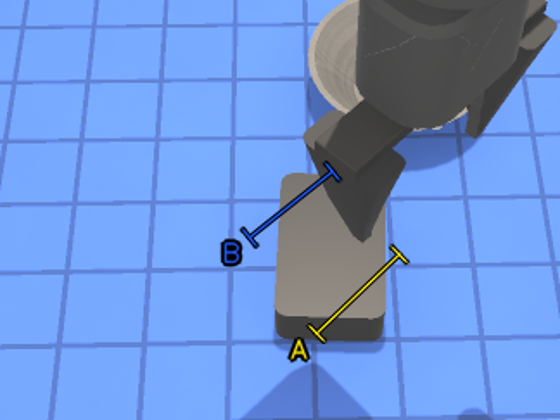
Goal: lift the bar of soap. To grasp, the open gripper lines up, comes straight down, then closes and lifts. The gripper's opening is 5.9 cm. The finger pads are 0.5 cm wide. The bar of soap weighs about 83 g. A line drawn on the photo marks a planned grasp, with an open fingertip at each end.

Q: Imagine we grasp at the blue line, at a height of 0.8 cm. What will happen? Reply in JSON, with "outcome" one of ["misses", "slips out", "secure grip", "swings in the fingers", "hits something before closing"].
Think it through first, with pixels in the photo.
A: Open fingertips: (249, 237) and (332, 171)
Way in: clear.
The fingers overlap it by 1.6 cm from their tips.
They meet a corner or a slope.
That's too steep for friction to hold.
Answer: {"outcome": "slips out"}
